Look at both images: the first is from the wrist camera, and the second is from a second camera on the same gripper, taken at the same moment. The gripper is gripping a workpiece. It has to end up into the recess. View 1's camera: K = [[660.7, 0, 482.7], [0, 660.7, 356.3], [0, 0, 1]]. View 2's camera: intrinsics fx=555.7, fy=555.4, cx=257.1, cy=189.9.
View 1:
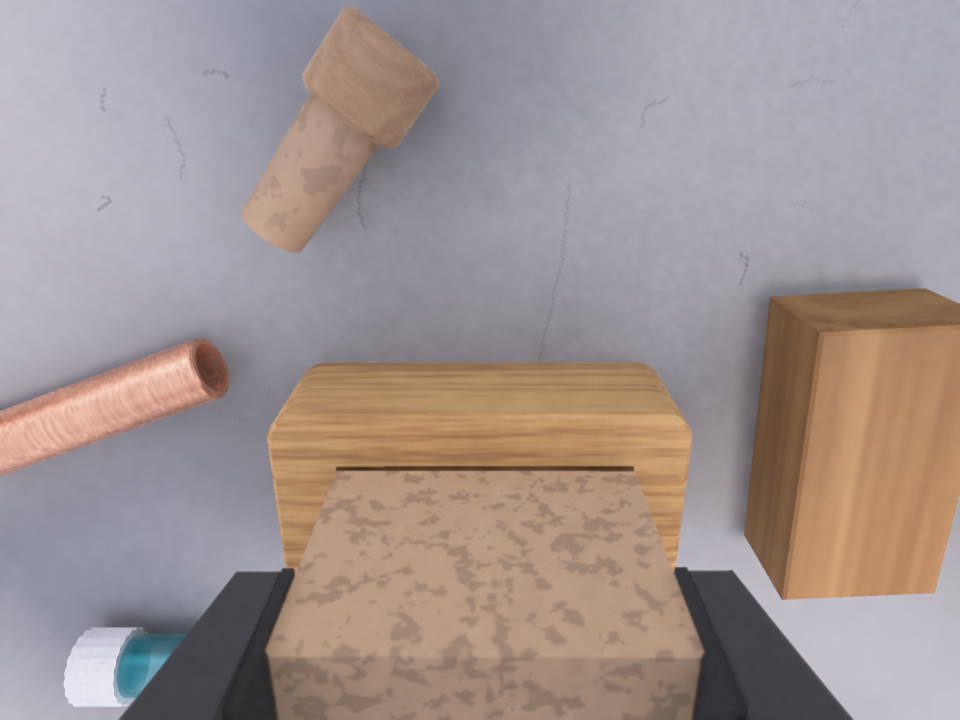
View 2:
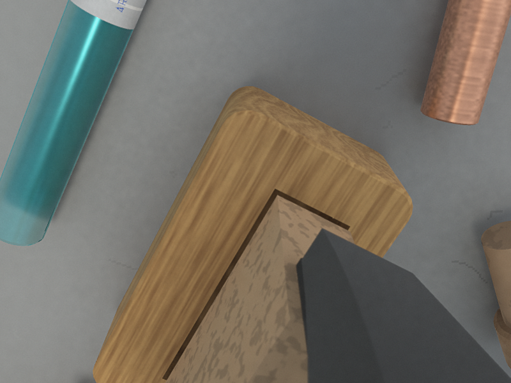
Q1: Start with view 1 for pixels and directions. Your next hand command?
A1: It's lined up and straight, so slide it straight in.
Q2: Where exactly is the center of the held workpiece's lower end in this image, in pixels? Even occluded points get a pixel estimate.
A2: (485, 509)
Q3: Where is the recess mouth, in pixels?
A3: (485, 507)
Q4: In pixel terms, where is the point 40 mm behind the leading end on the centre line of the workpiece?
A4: (484, 703)
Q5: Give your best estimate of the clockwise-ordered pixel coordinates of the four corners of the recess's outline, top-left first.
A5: (335, 466), (634, 465), (626, 546), (343, 546)
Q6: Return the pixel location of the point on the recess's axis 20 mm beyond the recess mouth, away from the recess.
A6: (485, 584)
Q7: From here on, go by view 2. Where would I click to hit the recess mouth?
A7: (250, 307)
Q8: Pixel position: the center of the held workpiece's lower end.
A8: (251, 311)
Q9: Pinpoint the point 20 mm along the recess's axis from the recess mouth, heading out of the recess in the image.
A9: (249, 370)
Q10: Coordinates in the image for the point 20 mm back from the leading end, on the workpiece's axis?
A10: (251, 375)
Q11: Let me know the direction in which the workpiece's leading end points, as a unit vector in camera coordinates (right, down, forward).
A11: [0.00, -0.37, 0.93]
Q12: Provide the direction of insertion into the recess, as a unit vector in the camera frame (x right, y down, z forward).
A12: [0.00, -0.37, 0.93]
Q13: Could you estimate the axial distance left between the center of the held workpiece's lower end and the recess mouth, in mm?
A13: 1.2 mm
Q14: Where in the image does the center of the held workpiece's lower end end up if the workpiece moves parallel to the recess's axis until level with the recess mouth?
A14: (251, 308)
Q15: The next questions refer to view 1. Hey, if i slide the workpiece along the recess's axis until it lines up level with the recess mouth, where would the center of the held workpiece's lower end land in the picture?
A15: (485, 505)
